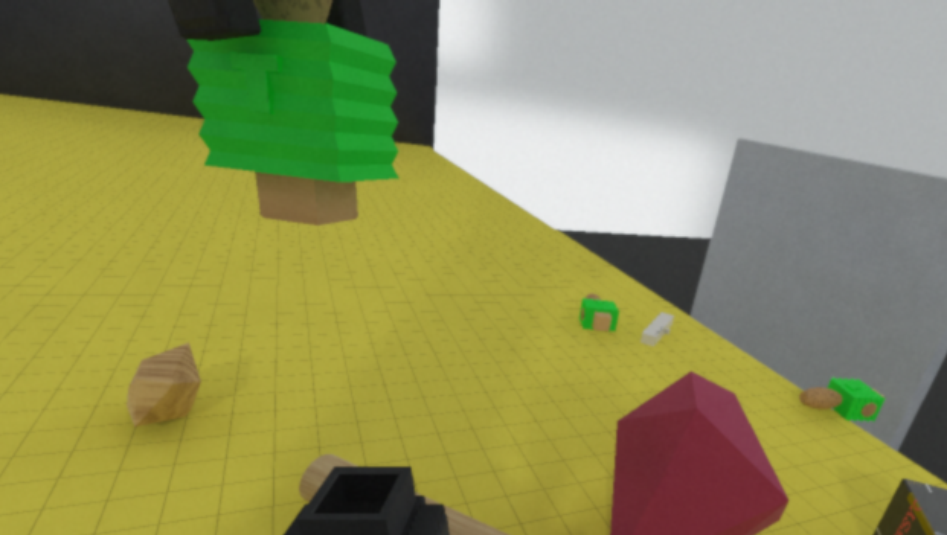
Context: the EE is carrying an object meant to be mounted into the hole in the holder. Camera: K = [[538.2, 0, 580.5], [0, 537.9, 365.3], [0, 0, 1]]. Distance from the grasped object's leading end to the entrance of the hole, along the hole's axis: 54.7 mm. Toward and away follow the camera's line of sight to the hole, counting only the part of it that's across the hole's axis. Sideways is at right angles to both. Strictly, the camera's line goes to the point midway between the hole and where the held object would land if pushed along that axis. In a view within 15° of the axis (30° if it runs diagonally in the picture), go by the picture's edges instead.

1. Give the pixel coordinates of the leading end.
(311,218)

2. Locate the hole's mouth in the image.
(358,491)

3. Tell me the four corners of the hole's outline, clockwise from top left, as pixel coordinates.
(339,472), (399,472), (378,512), (312,512)

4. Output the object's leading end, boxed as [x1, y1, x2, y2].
[263, 212, 356, 225]

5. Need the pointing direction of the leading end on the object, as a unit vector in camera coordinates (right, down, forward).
[-0.09, 0.92, 0.38]

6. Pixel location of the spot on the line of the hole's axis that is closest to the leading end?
(301,229)

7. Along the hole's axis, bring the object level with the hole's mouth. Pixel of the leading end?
(362,461)

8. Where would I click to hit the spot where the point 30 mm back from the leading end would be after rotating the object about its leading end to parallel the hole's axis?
(272,30)

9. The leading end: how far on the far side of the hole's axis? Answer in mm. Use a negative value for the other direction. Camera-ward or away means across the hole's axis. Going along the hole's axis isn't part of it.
11.0

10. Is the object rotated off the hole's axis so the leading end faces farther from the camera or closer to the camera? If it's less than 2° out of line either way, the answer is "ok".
ok

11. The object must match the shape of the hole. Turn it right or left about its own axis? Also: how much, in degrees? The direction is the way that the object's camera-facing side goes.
Right, 13°
